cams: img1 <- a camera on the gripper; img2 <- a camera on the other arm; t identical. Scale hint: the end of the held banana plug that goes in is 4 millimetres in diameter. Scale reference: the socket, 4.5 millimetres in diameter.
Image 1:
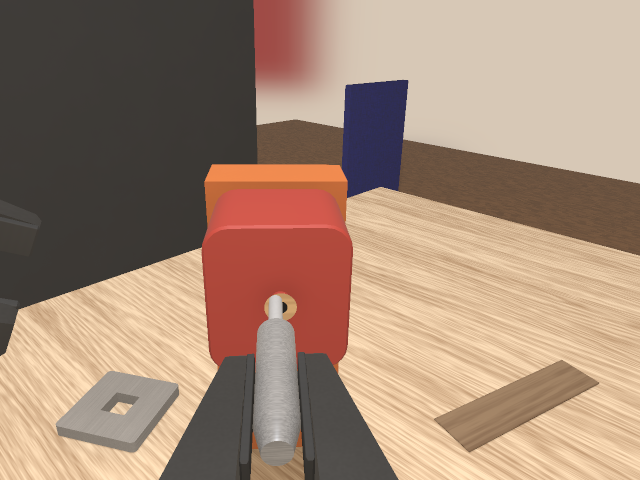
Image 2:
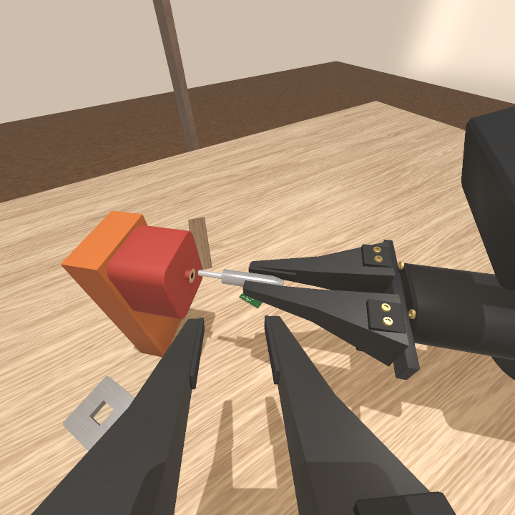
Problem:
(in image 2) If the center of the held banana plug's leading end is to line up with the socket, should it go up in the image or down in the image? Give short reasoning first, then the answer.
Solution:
Leading end at [198, 272], socket at [192, 275]
Gap along the axis ≈ 6.8 mm
Pushed straight in, it lands at [189, 271]
Its miss has a component of 3.9 px up in the image
Scale that way ≈ 1.43 px/mm
Offset = 3.9 / 1.43 = 2.7 mm
Final answer: Down
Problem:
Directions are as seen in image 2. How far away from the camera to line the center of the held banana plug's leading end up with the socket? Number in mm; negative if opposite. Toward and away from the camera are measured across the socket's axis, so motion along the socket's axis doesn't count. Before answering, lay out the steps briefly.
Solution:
Image 2: leading end at [198, 272], socket at [192, 275]
Image 1: leading end at [275, 299], socket at [280, 307]
Let g be the gap along the axis, d the offset away from image 2's camera, and s the offset downward in image 2
s ≈ -2.7 mm
In image 2 it looks 3.7 mm out along the axis: 0.92 g + 0.39 d = 3.7
In image 1 it looks -1.5 mm across the axis (right is positive): 0.57 d - 0.82 s = -1.5
Solving: g = 6.8 mm, d = -6.5 mm
Final answer: 6.5
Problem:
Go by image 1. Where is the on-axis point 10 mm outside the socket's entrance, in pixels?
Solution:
[281, 324]
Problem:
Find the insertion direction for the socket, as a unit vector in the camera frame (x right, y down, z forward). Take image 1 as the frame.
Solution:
[-0.09, -0.39, 0.91]
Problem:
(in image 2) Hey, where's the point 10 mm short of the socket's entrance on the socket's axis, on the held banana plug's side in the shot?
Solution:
[205, 277]
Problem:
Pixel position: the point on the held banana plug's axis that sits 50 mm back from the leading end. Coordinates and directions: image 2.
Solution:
[270, 283]
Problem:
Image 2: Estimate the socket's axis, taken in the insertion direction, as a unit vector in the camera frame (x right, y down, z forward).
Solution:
[-0.98, -0.13, 0.16]
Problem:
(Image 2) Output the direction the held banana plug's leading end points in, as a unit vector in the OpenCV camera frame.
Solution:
[-0.98, -0.13, 0.16]
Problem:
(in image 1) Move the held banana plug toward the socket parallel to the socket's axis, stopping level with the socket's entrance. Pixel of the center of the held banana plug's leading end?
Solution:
[275, 288]
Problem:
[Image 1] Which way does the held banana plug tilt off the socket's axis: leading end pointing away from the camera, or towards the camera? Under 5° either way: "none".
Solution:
none
